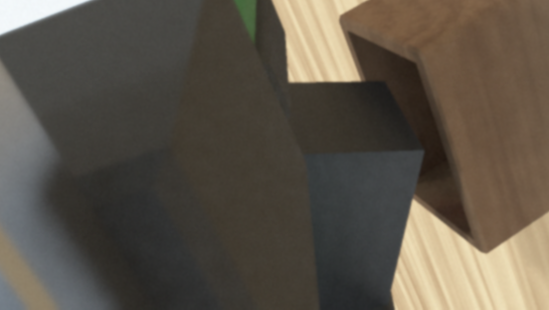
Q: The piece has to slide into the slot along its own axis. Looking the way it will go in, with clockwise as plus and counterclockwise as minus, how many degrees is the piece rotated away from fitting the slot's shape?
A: +10.7°
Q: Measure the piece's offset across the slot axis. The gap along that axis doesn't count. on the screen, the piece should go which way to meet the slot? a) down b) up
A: b
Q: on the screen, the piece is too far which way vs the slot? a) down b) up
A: a
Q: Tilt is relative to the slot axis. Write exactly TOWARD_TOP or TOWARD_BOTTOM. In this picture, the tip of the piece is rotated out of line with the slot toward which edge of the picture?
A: TOWARD_BOTTOM
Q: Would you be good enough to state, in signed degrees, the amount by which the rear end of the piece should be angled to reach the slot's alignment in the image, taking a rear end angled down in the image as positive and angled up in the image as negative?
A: +27.8°
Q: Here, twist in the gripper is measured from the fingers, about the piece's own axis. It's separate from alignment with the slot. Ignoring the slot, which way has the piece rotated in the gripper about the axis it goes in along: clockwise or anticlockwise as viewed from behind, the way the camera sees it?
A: clockwise
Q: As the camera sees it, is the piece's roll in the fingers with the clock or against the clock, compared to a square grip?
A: with the clock
